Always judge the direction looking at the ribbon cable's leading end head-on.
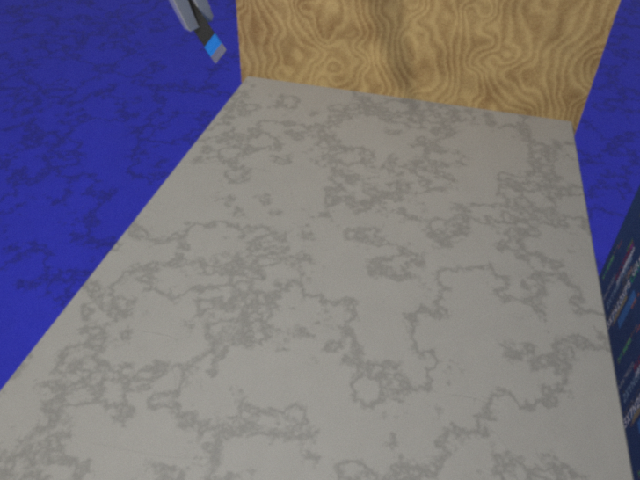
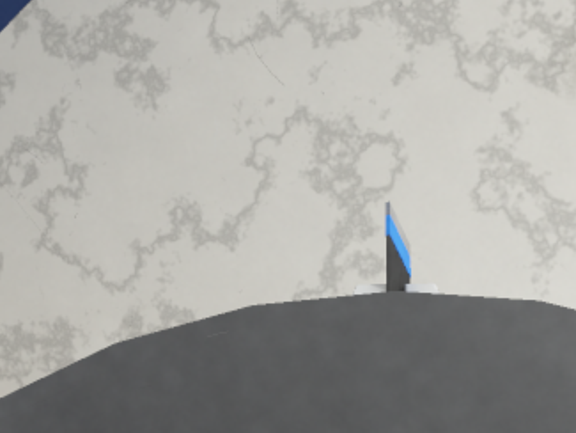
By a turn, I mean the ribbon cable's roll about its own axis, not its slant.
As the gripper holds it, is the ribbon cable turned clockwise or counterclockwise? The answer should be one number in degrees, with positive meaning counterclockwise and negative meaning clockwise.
-19
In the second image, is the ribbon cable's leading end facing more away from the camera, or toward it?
away
